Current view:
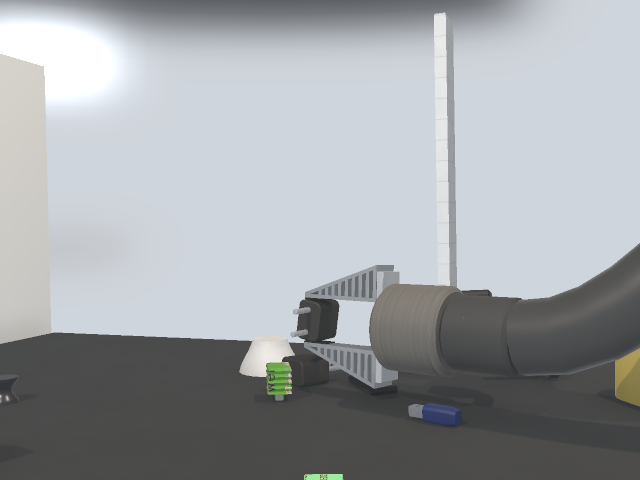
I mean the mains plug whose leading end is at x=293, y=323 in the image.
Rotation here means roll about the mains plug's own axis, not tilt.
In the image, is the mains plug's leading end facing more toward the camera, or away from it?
toward
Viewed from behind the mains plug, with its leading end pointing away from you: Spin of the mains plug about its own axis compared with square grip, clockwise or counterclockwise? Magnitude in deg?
counterclockwise, 9°
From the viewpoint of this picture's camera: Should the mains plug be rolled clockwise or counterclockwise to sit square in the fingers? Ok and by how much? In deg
counterclockwise, 9°
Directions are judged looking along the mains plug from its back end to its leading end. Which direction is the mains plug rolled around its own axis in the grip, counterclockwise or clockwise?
counterclockwise
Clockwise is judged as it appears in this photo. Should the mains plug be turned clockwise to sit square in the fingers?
no
